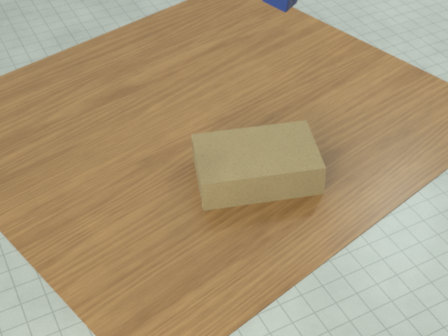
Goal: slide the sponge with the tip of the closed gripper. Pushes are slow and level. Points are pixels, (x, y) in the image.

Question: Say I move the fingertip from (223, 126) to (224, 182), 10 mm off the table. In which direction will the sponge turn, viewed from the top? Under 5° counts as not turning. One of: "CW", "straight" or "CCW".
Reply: CCW
